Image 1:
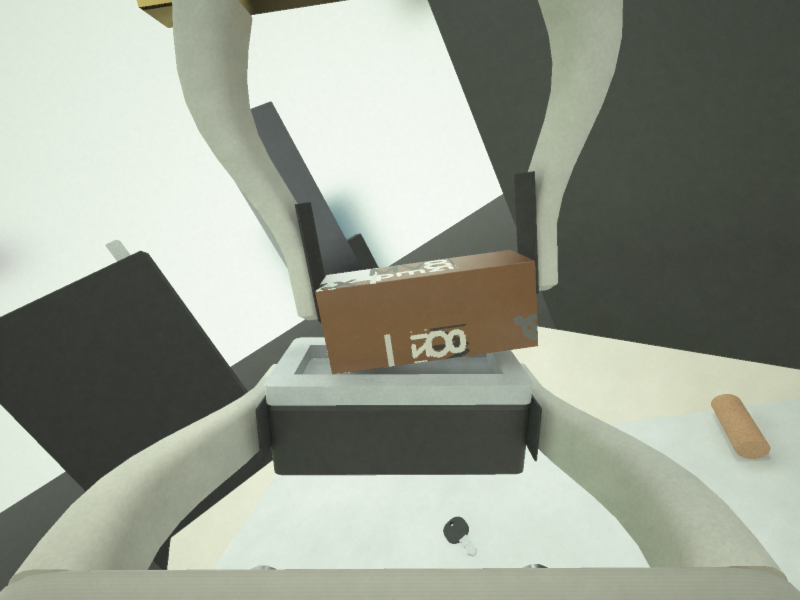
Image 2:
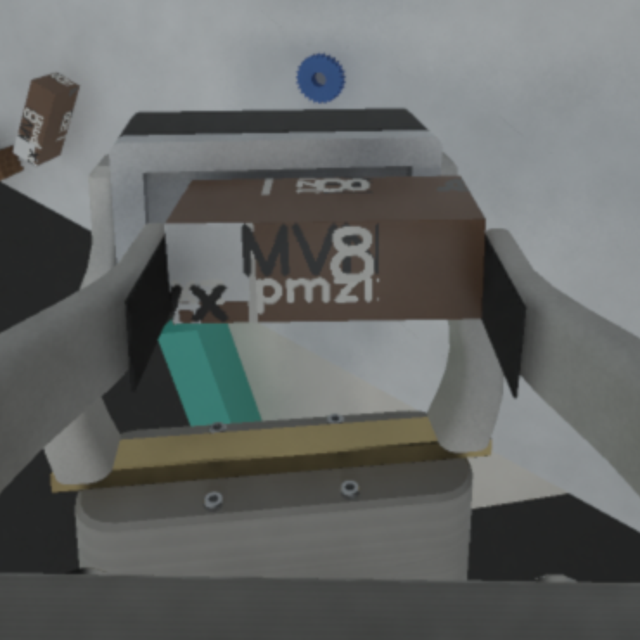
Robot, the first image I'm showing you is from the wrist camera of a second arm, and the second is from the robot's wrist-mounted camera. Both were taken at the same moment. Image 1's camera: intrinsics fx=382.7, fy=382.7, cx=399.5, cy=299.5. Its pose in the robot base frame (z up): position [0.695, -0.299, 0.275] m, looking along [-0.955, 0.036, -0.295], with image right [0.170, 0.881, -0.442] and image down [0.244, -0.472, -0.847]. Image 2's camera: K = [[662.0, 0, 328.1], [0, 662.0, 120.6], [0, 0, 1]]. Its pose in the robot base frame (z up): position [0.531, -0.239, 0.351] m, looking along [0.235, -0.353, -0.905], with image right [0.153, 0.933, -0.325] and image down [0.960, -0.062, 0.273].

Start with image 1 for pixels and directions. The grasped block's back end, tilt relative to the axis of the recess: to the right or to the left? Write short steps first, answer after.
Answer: Leading end at (430, 346)
20 mm back along its center line: (423, 284)
If it were straight, that would be at (432, 283)
The difference has a component of 8.8 px to the left
At about 3.4 px/mm, that's 8.8 / 3.4 = 2.6 mm
Its back end leans asin(2.6 / 20) = 7° that way, so its leading end points to the right
Answer: left

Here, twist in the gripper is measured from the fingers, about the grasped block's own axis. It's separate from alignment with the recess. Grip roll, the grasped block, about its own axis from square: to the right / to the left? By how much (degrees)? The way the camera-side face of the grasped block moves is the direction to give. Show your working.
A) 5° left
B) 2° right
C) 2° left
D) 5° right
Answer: Across its leading end, its midline runs from (336, 359) to (525, 333)
Square in the fingers, that would run from (336, 358) to (526, 334)
So it's rolled about 2° to the right
Answer: B

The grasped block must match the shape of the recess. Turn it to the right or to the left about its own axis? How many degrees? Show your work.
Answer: Across its leading end, its midline runs from (336, 359) to (525, 333)
Matched to the recess, that would run from (336, 358) to (526, 334)
So it's rolled about 2° to the right
Answer: 2° left
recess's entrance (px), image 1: (398, 358)
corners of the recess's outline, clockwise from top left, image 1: (310, 345), (487, 344), (503, 373), (293, 374)
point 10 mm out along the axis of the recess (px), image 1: (398, 328)
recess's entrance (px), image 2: (281, 214)
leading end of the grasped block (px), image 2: (326, 221)
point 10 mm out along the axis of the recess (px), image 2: (283, 232)
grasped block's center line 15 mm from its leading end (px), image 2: (326, 250)
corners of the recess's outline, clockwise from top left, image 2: (142, 172), (412, 165), (408, 252), (147, 263)
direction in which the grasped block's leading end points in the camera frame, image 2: [0.00, -0.25, 0.97]
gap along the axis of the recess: 4.0 mm
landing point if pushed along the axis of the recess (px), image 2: (324, 214)
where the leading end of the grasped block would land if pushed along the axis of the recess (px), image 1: (430, 358)

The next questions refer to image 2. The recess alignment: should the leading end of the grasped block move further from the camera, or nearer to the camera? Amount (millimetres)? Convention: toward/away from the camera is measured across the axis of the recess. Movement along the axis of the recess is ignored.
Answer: 2.5 mm nearer

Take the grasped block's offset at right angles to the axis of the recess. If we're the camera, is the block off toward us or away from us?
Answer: away from us
